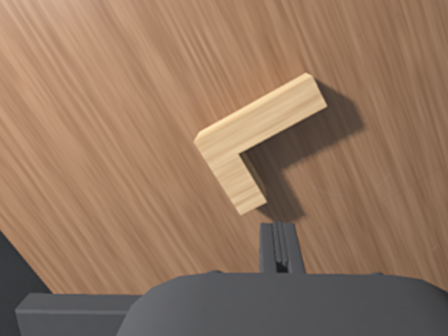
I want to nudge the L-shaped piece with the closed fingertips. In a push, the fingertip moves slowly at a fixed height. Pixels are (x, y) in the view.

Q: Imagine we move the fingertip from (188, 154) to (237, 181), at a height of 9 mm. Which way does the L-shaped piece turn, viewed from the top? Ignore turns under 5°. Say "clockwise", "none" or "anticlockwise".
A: anticlockwise
